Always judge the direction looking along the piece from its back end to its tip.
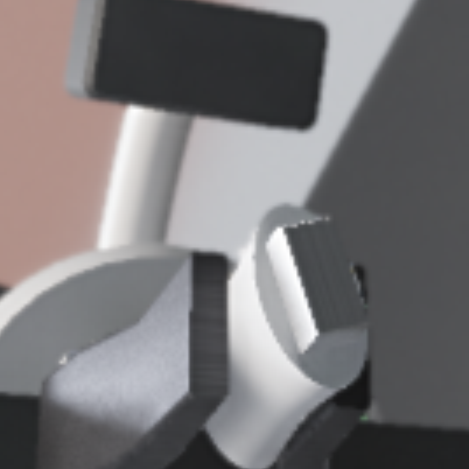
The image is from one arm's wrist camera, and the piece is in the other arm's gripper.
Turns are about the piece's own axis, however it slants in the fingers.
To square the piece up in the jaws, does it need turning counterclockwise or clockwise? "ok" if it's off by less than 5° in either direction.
Counterclockwise
